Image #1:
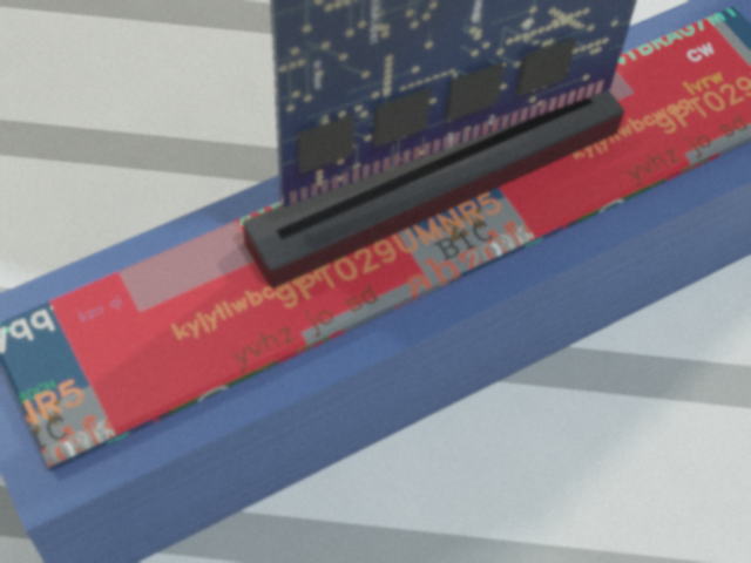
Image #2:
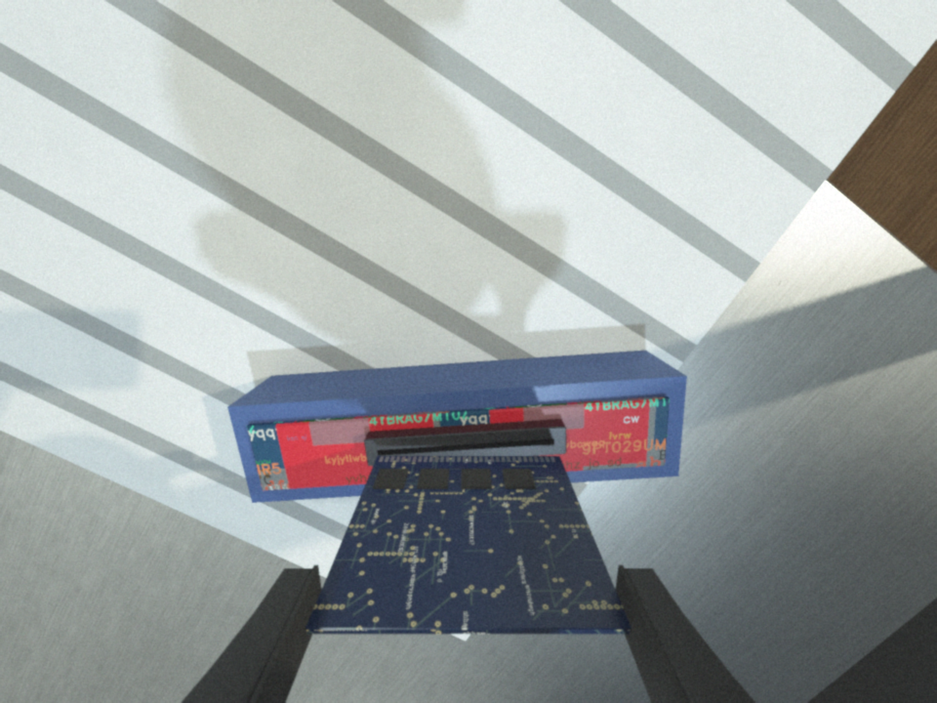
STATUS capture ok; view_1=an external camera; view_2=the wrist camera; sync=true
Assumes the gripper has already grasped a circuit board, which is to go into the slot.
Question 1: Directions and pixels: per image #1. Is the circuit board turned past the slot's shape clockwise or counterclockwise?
clockwise

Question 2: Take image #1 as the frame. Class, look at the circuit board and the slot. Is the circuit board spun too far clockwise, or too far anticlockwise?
clockwise

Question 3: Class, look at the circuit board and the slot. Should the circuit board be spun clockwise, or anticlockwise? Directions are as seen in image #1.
anticlockwise

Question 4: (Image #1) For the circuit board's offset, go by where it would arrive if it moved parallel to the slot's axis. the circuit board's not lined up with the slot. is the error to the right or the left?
to the right

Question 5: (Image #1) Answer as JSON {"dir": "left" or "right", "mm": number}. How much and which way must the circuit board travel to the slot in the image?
{"dir": "left", "mm": 1}

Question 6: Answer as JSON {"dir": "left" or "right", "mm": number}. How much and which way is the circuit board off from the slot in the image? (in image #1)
{"dir": "right", "mm": 1}
